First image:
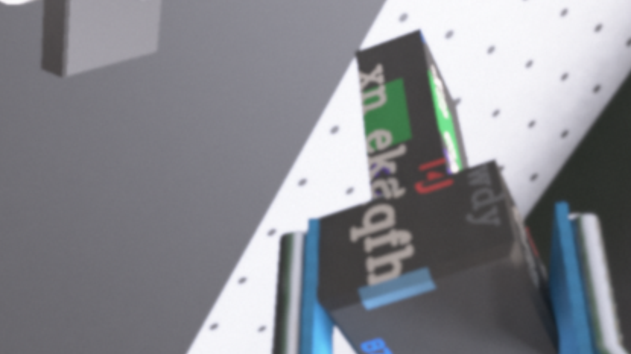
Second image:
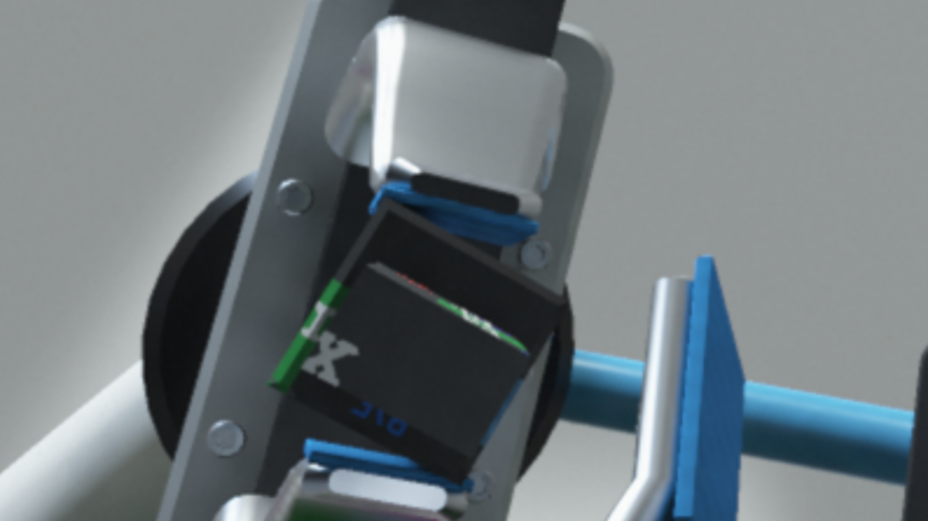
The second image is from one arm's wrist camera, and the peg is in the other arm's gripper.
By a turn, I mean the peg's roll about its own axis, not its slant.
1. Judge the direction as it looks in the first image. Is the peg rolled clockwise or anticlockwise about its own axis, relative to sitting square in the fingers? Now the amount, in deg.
17 deg anticlockwise

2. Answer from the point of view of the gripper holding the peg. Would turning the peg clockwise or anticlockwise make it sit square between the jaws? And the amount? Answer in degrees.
17 deg clockwise

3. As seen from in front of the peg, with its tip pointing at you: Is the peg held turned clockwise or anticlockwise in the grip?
clockwise

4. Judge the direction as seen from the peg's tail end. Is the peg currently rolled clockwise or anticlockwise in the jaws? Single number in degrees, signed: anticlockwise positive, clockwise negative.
+17

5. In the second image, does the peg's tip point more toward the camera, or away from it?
toward
